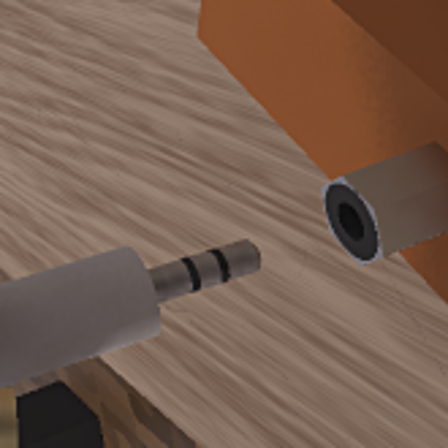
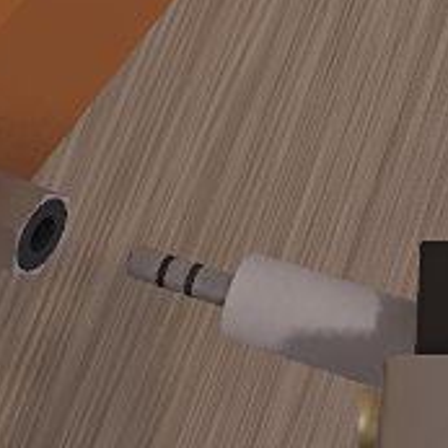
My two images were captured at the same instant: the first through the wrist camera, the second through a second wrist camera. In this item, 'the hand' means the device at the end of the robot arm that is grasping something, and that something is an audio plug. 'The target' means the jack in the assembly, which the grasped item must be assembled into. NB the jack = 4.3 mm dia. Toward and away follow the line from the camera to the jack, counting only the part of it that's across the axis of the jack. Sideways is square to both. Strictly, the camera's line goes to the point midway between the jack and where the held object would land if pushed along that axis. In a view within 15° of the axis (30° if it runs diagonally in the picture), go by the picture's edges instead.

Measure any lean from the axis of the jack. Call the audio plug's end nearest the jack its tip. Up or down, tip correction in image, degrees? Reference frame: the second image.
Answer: Up 3°
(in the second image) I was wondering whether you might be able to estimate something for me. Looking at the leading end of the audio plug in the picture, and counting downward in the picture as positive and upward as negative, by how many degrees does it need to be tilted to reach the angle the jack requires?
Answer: -3°
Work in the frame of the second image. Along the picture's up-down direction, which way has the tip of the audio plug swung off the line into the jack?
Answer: Downward
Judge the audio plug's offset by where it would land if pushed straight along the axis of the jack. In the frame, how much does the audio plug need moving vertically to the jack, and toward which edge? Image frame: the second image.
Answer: 0.9 mm, toward the bottom edge
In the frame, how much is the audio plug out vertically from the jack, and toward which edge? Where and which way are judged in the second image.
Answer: 0.9 mm, toward the top edge
